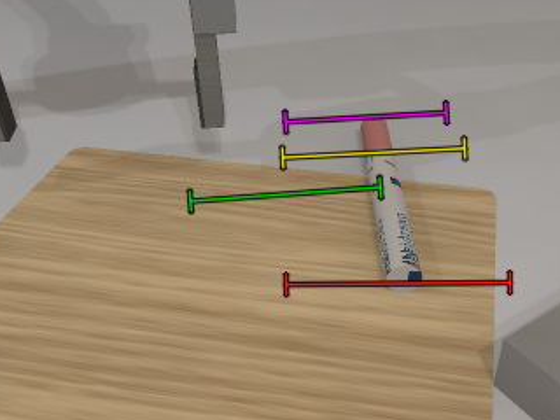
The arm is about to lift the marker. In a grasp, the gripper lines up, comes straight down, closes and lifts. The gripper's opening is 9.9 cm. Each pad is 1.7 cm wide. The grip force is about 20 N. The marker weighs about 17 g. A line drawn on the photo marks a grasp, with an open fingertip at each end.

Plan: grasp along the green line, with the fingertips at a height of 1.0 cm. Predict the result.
A finger hits the marker on the way in.
